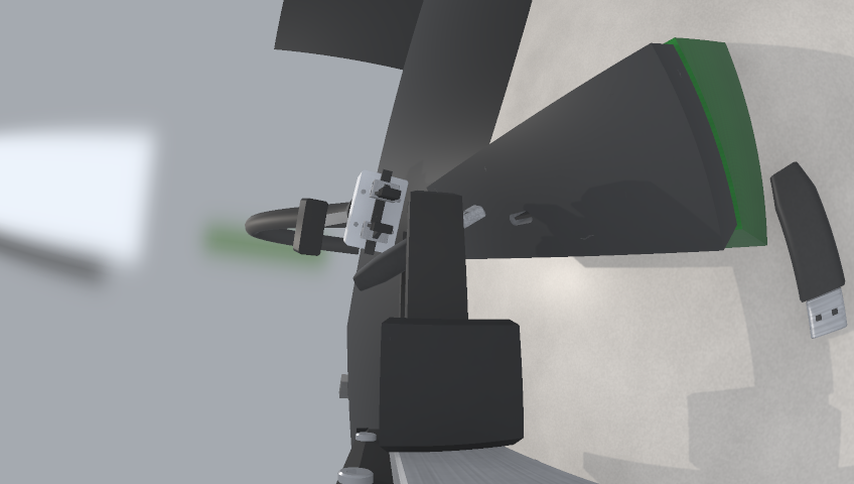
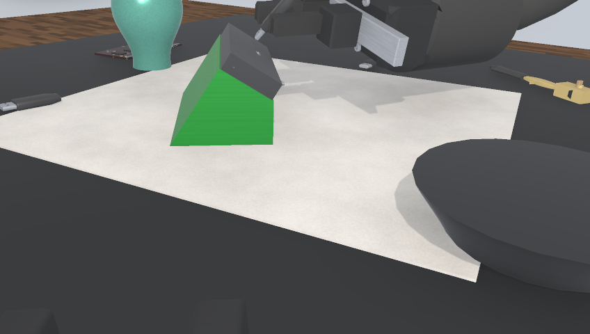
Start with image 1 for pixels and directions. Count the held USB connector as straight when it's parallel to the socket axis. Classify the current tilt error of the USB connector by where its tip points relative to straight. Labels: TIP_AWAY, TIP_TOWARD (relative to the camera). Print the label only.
TIP_TOWARD
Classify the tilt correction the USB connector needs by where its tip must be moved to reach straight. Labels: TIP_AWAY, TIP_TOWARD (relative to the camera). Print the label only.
TIP_AWAY
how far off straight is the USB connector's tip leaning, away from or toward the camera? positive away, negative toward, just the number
-19°
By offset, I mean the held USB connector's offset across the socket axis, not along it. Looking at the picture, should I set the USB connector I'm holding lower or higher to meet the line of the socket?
lower
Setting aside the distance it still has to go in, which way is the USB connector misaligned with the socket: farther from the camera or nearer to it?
Farther
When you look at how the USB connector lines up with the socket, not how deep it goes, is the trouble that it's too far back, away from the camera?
Yes
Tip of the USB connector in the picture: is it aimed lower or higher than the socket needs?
higher
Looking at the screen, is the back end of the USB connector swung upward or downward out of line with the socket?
downward
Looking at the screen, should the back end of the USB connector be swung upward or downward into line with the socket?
upward
